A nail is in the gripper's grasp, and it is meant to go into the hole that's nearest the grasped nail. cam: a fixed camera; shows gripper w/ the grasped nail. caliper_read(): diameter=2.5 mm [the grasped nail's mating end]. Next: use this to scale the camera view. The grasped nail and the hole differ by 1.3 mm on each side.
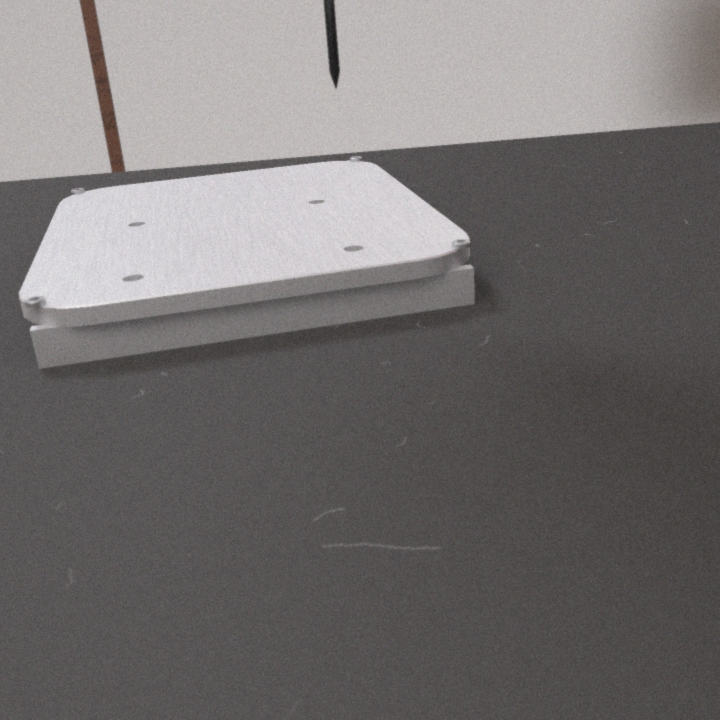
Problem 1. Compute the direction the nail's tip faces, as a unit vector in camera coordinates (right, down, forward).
[0.07, 0.91, 0.40]
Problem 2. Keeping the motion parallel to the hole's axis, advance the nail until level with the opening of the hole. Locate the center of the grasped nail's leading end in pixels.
(349, 249)
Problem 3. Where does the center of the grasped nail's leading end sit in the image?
(336, 88)
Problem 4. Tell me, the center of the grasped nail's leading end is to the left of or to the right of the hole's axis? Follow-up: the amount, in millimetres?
Left, 1.2 mm
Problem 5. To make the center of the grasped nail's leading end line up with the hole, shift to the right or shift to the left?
Right
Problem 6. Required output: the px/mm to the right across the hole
4.0
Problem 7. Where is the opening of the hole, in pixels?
(353, 248)
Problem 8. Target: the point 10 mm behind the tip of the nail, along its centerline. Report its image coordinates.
(332, 43)
